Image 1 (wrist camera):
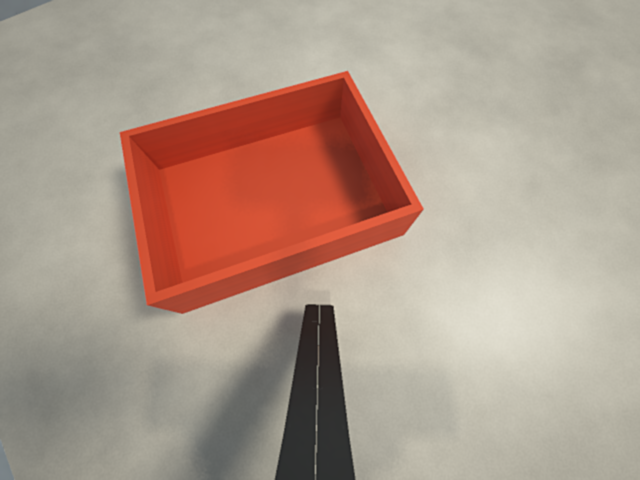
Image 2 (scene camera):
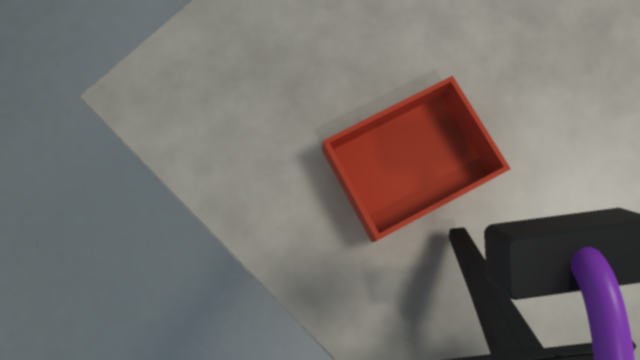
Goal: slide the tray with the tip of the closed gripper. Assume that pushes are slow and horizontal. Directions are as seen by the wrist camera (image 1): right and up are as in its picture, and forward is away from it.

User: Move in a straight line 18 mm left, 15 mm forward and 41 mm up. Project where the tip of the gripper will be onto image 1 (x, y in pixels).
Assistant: [282, 221]

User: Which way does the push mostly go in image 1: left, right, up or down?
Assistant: up

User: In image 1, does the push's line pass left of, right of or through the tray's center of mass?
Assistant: Through it

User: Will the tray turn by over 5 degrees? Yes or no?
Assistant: No

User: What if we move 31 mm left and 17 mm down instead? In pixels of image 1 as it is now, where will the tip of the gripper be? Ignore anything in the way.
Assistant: [250, 348]

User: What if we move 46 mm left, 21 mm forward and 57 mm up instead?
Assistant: [231, 191]

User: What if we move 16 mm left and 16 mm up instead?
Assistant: [282, 275]
